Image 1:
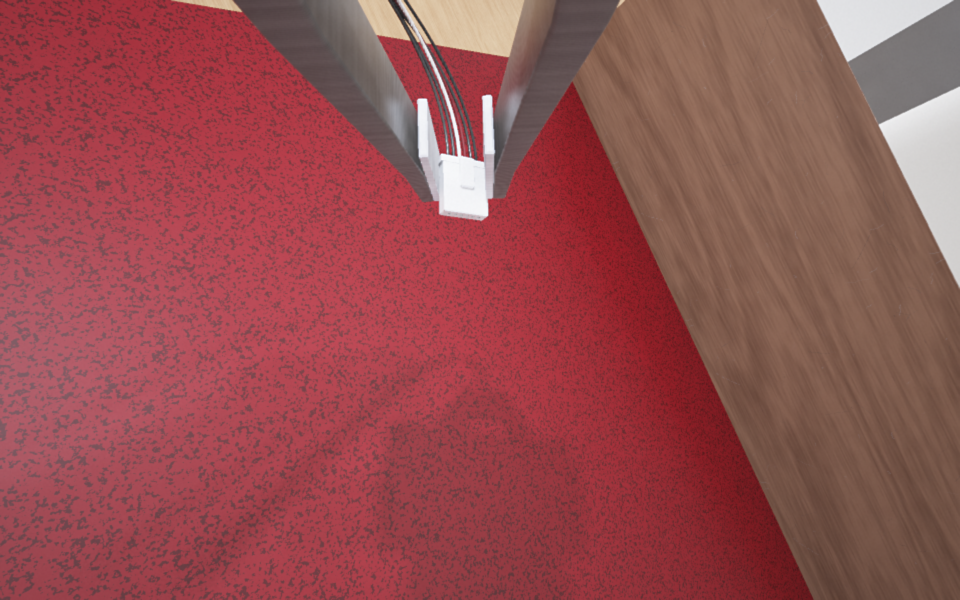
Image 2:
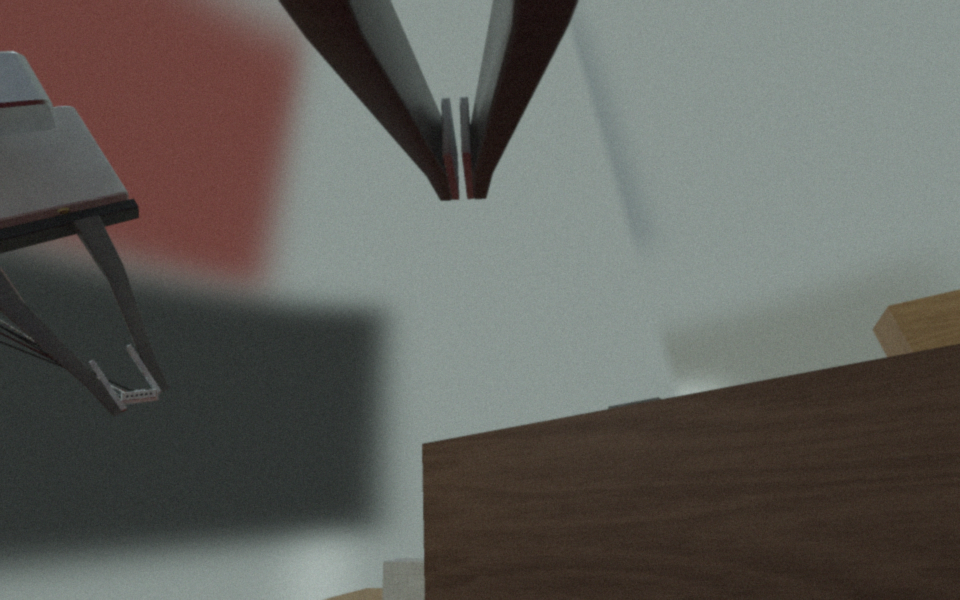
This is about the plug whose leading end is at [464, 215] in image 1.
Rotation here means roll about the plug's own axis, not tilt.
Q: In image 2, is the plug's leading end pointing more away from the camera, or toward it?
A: toward

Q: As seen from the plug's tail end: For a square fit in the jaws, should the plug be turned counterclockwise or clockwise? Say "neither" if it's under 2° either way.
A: clockwise

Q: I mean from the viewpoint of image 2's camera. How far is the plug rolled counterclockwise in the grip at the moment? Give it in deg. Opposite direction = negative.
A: -26

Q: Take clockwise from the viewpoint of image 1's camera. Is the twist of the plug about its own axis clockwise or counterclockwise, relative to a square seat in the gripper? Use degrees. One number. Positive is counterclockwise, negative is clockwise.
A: -26
